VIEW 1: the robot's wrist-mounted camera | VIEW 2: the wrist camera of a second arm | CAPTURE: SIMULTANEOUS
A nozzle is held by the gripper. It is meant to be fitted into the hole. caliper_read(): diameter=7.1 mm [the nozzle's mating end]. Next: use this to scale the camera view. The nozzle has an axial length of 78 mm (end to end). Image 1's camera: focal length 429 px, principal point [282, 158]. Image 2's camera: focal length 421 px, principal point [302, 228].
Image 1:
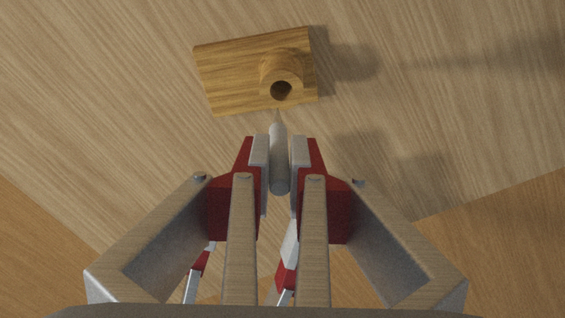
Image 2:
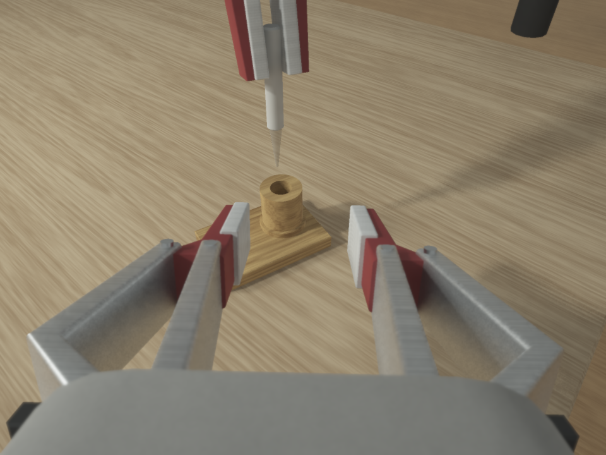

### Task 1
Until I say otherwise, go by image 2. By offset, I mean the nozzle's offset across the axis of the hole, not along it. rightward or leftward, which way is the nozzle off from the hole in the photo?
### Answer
leftward
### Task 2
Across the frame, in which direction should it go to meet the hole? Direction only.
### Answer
right
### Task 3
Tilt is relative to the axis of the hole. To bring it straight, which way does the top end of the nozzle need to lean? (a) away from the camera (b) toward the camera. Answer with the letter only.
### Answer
b
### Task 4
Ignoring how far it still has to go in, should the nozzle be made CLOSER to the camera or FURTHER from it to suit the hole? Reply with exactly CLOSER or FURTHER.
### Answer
FURTHER
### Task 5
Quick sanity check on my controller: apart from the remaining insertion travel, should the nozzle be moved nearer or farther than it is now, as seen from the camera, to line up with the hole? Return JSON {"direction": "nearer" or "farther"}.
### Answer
{"direction": "farther"}
